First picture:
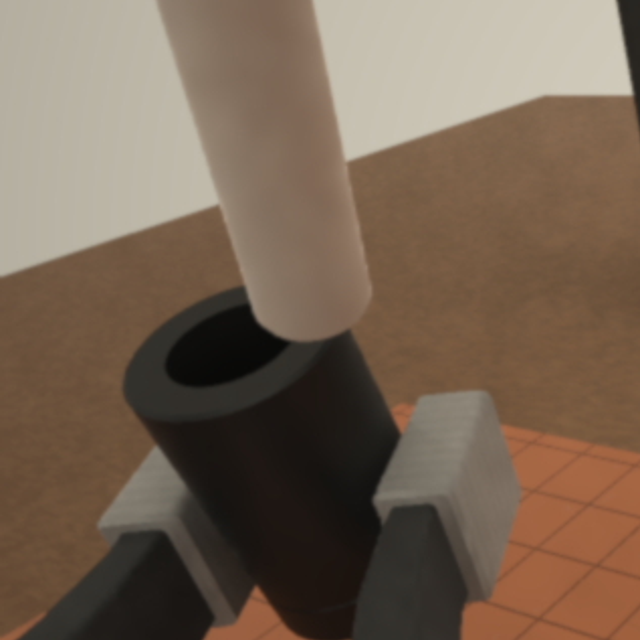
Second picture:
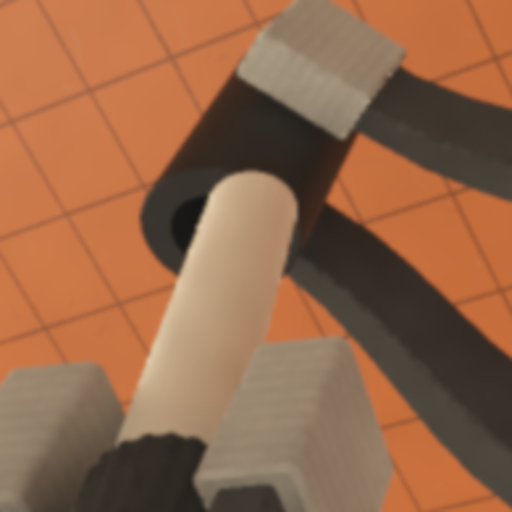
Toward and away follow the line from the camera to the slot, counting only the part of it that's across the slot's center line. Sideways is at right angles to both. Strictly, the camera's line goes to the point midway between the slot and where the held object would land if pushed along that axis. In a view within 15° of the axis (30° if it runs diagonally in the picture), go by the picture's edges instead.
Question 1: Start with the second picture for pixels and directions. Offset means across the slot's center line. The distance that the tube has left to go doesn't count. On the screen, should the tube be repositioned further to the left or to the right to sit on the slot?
It should be repositioned further to the left.
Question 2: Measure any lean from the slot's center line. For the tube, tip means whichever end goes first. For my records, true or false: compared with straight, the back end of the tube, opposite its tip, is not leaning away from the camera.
True
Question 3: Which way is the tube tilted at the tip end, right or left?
Left
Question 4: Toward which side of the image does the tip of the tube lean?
Left
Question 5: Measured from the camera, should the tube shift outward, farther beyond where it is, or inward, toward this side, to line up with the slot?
Outward
